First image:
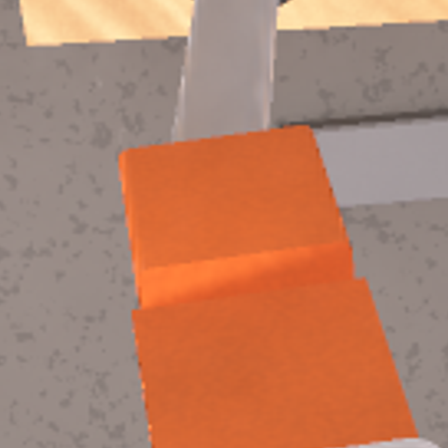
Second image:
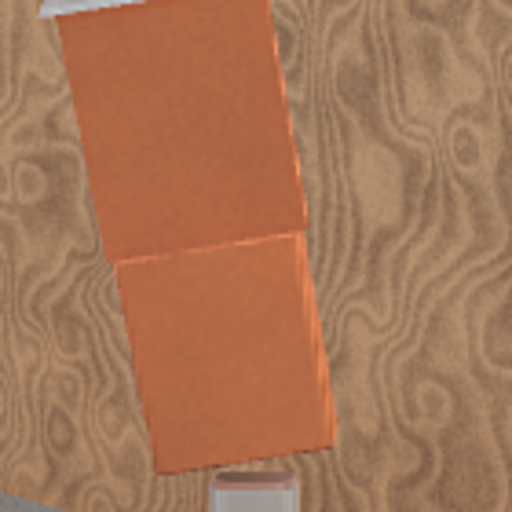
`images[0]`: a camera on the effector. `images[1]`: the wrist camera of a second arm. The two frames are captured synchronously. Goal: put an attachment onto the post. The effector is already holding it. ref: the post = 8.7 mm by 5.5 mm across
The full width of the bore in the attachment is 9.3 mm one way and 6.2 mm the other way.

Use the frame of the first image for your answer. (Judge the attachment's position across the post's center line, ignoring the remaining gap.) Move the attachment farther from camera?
No

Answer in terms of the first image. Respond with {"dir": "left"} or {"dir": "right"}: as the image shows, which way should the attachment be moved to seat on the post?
{"dir": "left"}

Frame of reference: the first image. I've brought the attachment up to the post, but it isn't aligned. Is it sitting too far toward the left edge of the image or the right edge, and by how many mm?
The right edge, 0.9 mm

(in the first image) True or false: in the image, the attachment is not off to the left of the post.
True

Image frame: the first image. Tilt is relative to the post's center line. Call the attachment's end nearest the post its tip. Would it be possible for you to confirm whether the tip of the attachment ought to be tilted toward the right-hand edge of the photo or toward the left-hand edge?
It ought to be tilted toward the right-hand edge.

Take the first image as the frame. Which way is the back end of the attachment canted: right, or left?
It's canted right.

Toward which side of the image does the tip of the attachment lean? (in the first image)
Left
